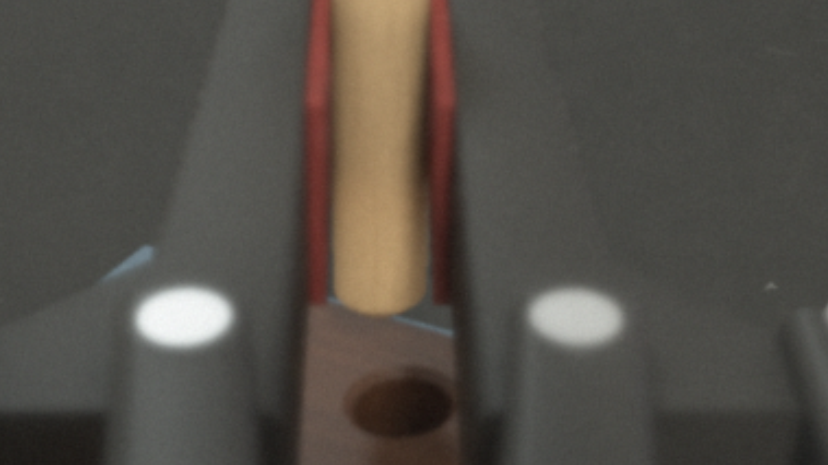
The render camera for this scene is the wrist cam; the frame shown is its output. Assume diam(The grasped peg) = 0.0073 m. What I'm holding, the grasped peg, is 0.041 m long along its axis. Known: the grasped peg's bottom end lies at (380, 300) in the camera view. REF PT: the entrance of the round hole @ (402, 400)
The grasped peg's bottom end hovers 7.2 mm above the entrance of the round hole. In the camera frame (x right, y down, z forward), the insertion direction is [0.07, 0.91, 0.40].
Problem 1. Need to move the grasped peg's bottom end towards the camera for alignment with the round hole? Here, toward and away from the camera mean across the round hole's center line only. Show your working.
Tip at (380, 300), round hole at (402, 400)
Gap along the axis ≈ 7.2 mm
Pushed straight in, it lands at (386, 375)
Its miss has a component of 26.6 px away from the camera
Scale that way ≈ 7.49 px/mm
Offset = 26.6 / 7.49 = 3.6 mm
So: yes

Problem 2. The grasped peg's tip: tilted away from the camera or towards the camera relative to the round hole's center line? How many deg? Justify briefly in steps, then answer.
Tip at (380, 300)
20 mm back along its center line: (380, 76)
If it were straight, that would be at (360, 76)
The difference has a component of 1.4 px towards the camera
At about 5.97 px/mm, that's 1.4 / 5.97 = 0.2 mm
Its tail end leans asin(0.2 / 20) = 1° that way, so its tip points away from the camera
So: away, 1°

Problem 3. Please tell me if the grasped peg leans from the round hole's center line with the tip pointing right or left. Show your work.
Tip at (380, 300)
20 mm back along its center line: (380, 76)
If it were straight, that would be at (360, 76)
The difference has a component of 19.5 px right
At about 13.28 px/mm, that's 19.5 / 13.28 = 1.5 mm
Its tail end leans asin(1.5 / 20) = 4° that way, so its tip points left
So: left

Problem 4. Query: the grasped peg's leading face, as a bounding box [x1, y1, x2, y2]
[349, 282, 410, 317]

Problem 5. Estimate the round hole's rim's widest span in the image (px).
101 px

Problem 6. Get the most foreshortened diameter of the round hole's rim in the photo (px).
61 px

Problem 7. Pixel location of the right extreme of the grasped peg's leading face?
(410, 299)

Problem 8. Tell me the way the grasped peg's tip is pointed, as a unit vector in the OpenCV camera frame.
[0.00, 0.91, 0.41]
